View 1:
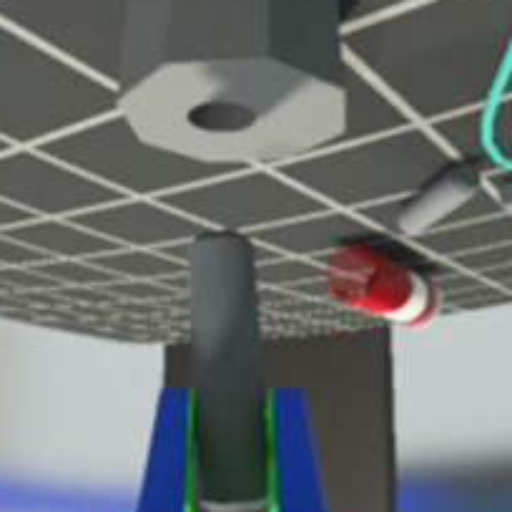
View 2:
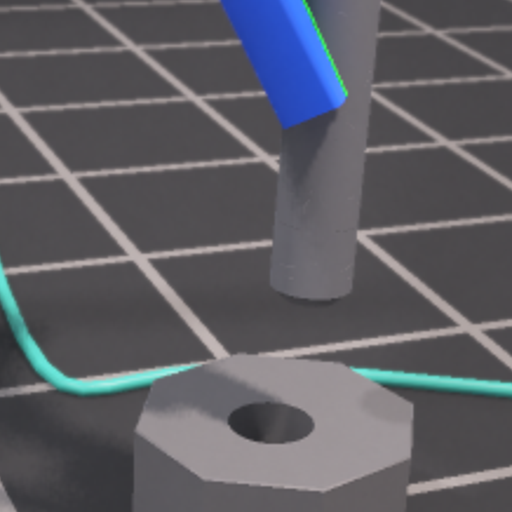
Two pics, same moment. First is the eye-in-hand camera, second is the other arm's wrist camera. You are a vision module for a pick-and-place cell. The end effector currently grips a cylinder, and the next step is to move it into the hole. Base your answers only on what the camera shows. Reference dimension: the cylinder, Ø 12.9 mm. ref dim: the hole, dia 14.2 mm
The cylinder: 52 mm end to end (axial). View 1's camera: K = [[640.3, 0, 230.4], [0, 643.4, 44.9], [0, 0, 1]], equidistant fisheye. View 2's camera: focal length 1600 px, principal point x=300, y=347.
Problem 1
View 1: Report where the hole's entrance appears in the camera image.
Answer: x=221, y=118
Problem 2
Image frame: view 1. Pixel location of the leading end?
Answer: x=220, y=236
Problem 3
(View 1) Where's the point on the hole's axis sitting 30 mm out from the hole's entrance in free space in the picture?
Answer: x=217, y=265
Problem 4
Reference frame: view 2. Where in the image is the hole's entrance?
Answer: x=271, y=422
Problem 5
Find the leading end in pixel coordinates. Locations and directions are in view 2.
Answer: x=309, y=297
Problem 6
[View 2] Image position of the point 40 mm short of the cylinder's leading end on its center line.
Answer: x=332, y=42
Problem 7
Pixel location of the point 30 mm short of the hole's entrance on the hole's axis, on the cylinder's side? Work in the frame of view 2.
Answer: x=282, y=252
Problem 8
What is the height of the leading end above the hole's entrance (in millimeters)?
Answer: 23 mm
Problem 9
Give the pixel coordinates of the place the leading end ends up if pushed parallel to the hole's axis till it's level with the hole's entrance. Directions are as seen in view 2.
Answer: x=300, y=426
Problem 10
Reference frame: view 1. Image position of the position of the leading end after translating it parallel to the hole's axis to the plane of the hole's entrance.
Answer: x=223, y=128
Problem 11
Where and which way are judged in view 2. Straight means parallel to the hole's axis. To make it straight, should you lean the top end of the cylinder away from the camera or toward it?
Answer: toward
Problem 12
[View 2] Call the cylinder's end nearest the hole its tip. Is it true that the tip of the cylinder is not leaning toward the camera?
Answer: No
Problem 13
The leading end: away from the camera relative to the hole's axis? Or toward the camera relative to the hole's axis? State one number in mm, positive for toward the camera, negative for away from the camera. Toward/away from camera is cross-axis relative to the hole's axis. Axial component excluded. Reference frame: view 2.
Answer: 1
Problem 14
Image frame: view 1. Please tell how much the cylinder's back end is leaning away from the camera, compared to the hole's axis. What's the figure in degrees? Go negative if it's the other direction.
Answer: 0
